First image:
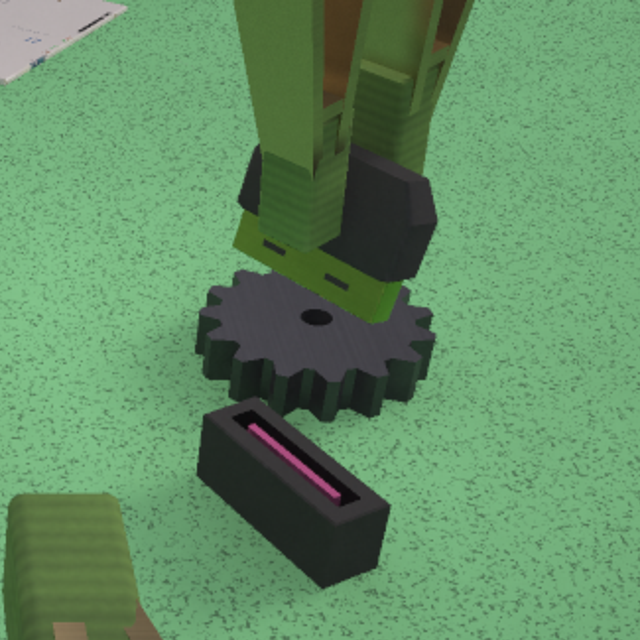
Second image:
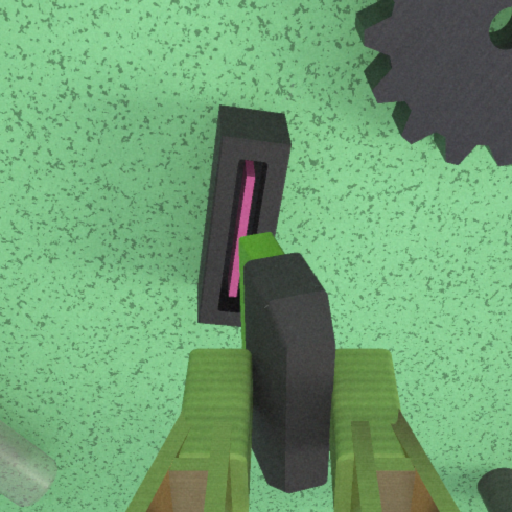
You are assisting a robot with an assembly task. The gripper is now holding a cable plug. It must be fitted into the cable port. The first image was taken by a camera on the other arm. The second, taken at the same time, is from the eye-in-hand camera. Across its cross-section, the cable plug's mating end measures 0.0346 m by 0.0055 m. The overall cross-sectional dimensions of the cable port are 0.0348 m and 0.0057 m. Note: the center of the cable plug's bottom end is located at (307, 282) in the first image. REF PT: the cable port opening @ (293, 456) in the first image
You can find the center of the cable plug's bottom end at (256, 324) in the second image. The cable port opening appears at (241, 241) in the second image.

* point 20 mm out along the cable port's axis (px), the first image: (308, 372)
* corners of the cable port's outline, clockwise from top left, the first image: (229, 417), (252, 409), (362, 498), (338, 507)
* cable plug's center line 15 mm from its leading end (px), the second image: (285, 379)
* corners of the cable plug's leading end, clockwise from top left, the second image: (237, 236), (272, 230), (272, 398), (243, 405)
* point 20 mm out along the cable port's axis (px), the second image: (245, 294)
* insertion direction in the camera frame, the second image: [-0.08, -0.64, 0.77]
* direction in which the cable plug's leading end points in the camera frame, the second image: [-0.32, -0.63, 0.71]
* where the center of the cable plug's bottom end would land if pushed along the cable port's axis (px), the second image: (246, 220)
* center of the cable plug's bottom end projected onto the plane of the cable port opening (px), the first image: (280, 443)
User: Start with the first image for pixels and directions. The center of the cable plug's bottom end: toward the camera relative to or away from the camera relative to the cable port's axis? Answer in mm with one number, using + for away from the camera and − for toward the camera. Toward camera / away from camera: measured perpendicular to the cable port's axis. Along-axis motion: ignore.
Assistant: 3.8
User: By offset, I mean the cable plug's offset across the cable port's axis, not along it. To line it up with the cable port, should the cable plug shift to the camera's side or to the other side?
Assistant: the camera's side
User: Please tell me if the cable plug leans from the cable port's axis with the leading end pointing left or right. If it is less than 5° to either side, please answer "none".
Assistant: left
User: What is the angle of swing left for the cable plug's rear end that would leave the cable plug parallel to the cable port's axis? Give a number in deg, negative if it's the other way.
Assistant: 10.1
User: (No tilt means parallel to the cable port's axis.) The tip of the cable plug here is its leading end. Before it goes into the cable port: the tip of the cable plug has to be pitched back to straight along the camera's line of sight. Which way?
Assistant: Away from the lens
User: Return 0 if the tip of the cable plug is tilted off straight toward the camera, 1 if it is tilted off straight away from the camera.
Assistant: 0
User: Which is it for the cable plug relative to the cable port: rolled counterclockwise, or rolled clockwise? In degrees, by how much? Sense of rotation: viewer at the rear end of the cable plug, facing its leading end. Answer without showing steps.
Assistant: 9.6° counterclockwise
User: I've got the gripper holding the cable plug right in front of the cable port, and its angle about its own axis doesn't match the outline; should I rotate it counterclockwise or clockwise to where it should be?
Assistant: Rotate it 9.6° clockwise.
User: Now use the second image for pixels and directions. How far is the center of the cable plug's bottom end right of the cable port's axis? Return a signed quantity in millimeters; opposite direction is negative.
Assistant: 1.4
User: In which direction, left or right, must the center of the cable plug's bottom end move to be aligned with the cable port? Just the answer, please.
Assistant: left
